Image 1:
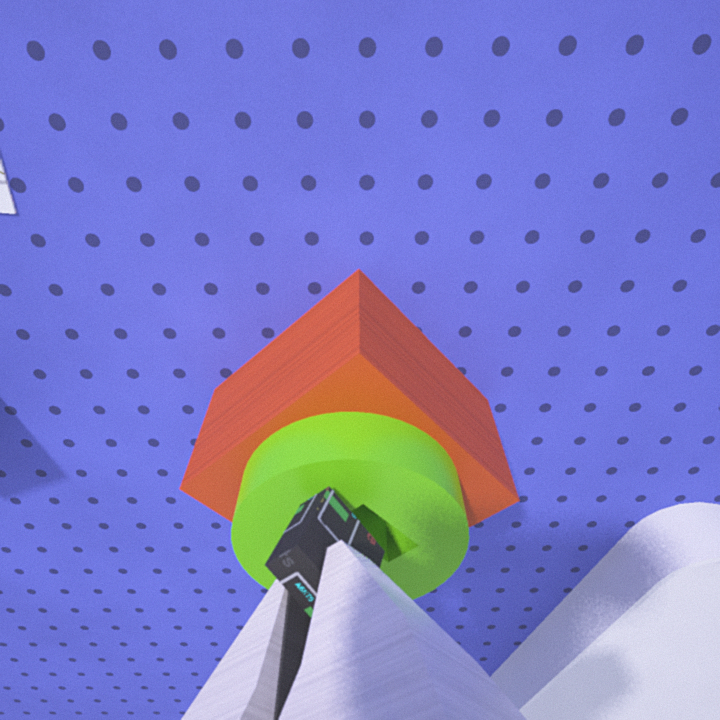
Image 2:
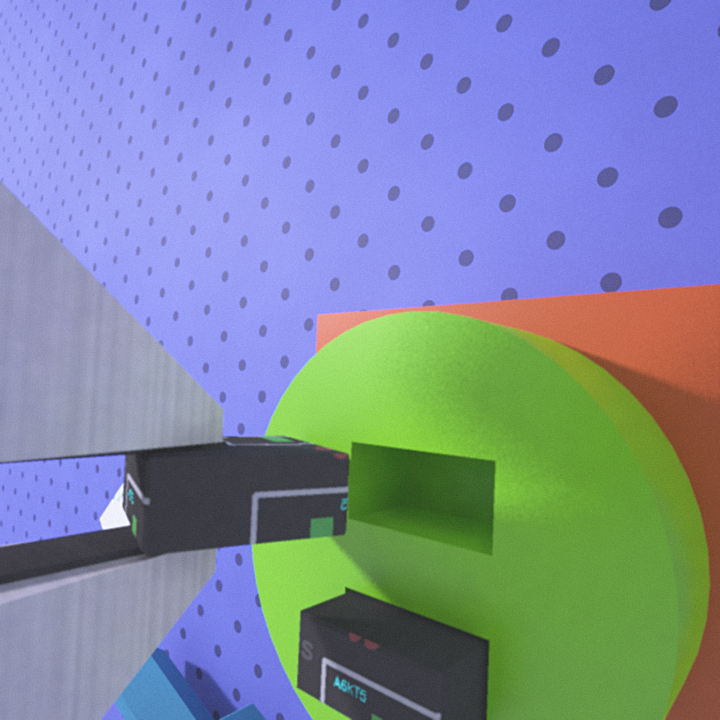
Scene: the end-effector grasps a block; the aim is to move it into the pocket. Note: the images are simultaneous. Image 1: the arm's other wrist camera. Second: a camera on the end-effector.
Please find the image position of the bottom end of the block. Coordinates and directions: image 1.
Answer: (342, 526)

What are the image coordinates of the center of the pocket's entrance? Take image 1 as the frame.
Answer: (376, 534)

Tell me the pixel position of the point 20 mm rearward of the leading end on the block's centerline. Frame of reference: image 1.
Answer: (314, 592)

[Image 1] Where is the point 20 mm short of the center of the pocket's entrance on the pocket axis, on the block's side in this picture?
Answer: (379, 616)

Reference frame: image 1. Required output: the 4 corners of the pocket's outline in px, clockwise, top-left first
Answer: (331, 522), (363, 503), (419, 545), (388, 562)

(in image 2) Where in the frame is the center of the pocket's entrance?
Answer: (414, 492)

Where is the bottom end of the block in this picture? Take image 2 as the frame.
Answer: (313, 478)

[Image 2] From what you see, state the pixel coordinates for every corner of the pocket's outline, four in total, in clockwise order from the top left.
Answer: (351, 441), (495, 460), (492, 556), (348, 518)

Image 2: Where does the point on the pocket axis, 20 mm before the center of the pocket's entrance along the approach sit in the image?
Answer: (281, 519)

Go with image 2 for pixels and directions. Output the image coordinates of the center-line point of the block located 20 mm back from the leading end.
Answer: (138, 487)

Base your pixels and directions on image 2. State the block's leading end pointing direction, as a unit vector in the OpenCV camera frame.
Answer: [0.88, 0.05, 0.47]

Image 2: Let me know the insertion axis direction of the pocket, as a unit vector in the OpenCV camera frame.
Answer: [0.66, 0.06, 0.75]

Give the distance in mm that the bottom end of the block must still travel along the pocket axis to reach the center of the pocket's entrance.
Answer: 4.8 mm

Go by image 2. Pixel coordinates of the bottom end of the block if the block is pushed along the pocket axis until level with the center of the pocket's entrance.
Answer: (340, 475)

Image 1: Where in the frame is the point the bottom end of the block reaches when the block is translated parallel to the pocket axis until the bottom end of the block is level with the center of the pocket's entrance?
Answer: (343, 509)

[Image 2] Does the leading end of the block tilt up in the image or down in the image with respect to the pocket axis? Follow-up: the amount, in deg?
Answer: down, 5°

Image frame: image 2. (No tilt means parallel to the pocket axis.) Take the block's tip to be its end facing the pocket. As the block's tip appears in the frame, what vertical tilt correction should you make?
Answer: Tip tilted up

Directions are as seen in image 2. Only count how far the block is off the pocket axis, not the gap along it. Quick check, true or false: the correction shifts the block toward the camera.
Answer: True

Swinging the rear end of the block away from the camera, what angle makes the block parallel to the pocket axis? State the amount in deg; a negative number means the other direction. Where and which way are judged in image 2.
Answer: -20

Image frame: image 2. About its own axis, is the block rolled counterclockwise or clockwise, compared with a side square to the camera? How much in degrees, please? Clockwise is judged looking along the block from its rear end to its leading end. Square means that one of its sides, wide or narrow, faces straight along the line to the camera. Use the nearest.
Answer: clockwise, 11°

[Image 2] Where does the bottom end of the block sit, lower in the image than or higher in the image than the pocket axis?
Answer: higher

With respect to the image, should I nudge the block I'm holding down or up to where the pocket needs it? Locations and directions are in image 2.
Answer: down

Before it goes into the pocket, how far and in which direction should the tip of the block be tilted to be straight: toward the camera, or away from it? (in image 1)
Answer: 16° toward the camera

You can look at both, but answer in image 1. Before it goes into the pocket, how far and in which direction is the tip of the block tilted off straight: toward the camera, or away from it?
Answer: 16° away from the camera

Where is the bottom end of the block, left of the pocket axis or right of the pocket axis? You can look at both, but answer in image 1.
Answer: left

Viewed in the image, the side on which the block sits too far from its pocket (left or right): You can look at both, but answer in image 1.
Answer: Left
